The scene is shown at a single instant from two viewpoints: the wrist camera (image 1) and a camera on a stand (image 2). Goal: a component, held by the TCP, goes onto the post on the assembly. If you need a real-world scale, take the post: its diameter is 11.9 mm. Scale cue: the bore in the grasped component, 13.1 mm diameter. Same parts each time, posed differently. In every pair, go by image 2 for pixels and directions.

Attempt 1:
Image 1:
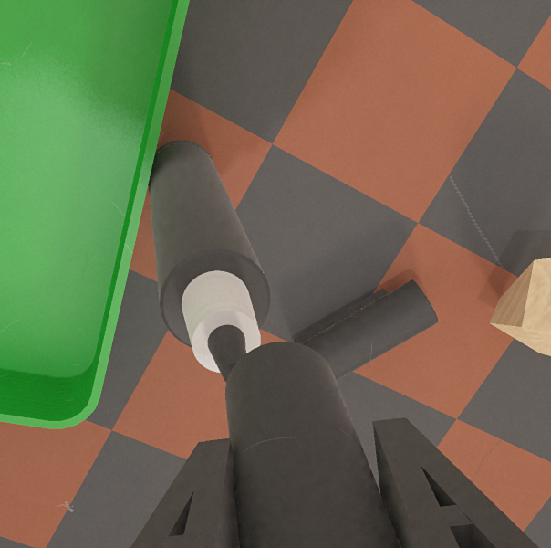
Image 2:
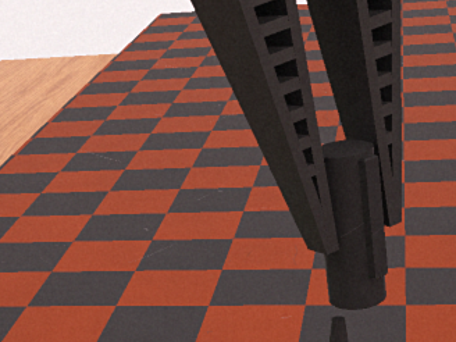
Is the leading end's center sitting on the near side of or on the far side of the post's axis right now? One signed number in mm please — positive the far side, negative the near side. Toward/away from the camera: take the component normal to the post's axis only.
2.2
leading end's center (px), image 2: (357, 298)
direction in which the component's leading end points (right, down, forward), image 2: [0.17, 0.90, 0.40]

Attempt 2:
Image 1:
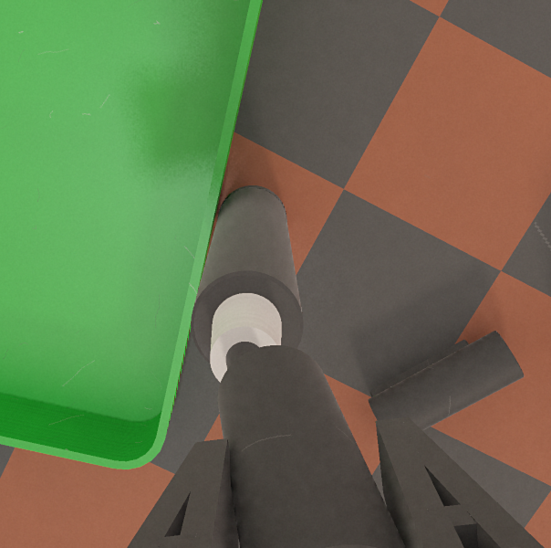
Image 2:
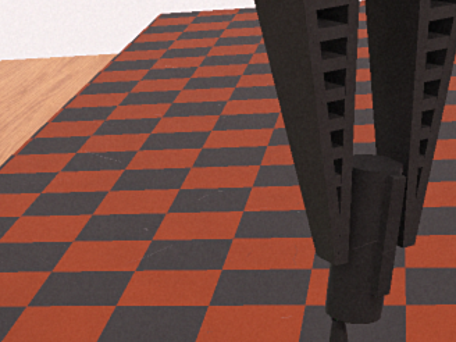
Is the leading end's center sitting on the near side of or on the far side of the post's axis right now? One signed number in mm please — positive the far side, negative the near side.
1.1
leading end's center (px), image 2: (353, 312)
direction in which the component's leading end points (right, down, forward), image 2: [-0.03, 0.91, 0.42]
